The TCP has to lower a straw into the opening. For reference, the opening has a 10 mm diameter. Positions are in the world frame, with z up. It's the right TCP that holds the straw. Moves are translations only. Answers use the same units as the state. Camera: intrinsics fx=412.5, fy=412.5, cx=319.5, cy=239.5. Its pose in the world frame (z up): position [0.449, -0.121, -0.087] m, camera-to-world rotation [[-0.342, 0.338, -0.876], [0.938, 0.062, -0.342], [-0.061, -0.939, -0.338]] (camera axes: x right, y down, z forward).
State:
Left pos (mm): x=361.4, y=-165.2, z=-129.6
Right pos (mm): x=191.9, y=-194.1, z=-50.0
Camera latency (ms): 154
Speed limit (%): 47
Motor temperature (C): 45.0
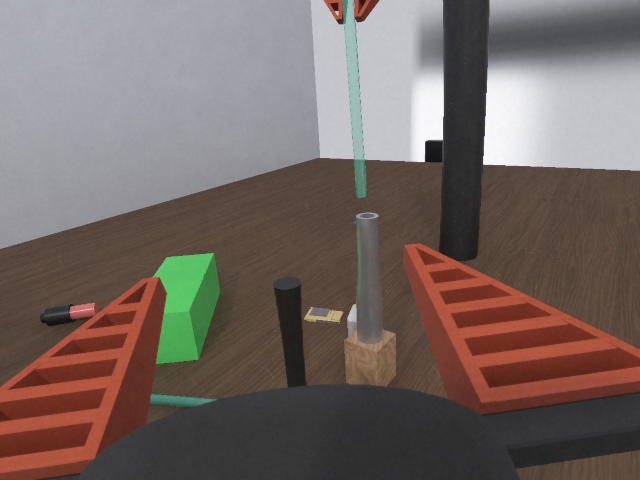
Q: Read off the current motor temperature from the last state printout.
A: 45.0 C
